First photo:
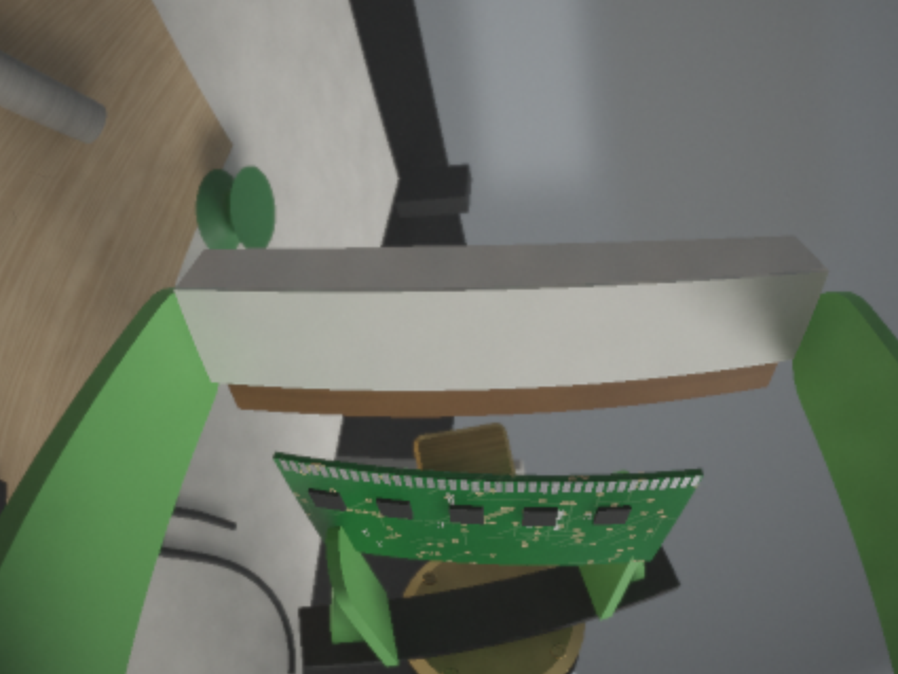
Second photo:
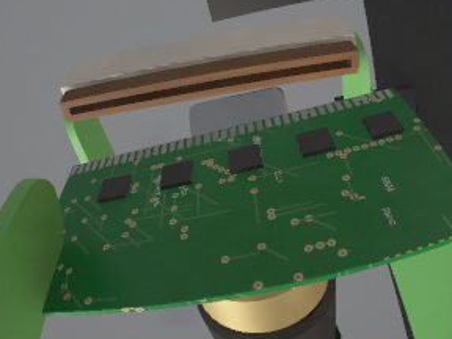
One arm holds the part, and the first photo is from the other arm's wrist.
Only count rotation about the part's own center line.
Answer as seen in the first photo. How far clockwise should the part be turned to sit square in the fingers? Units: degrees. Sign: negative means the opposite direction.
-16
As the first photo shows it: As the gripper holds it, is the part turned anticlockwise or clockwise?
Clockwise
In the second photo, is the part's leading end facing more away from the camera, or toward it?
Away
